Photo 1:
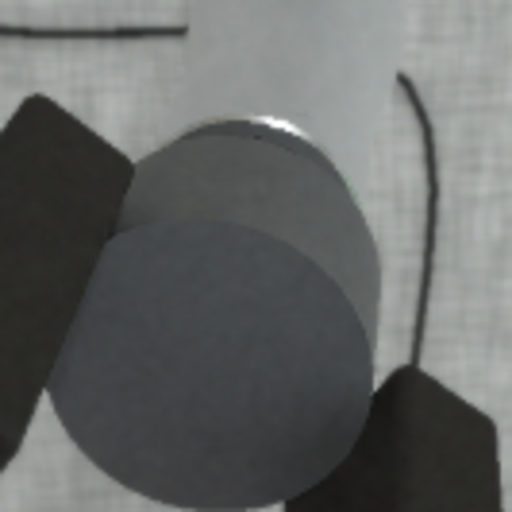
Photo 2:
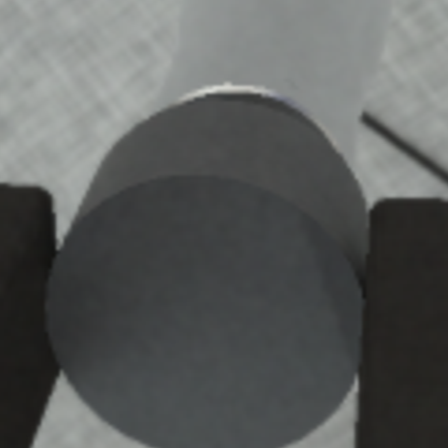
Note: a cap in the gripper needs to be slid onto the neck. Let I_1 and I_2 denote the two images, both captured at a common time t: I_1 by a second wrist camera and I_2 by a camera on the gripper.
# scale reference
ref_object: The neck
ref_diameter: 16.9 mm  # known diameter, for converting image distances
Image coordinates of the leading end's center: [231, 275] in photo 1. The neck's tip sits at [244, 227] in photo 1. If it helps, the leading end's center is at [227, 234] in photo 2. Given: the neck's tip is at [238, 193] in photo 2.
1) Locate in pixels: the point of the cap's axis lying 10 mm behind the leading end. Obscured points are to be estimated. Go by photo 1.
[212, 346]
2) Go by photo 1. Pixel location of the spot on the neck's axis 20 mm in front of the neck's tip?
[209, 364]
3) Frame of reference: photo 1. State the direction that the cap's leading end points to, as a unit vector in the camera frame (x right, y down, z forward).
[-0.05, -0.31, 0.95]
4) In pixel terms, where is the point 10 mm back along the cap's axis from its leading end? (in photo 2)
[210, 300]
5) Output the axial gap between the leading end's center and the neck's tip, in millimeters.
7.6
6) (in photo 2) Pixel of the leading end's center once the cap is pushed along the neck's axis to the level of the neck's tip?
[238, 191]
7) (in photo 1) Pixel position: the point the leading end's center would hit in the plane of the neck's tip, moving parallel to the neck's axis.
[243, 228]
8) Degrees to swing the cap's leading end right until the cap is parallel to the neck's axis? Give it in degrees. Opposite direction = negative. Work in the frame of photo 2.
0
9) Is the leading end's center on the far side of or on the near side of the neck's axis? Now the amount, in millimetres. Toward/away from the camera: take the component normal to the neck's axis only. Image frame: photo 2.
0.1 mm to the near side
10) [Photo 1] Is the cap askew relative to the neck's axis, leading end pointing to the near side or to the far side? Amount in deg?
0°
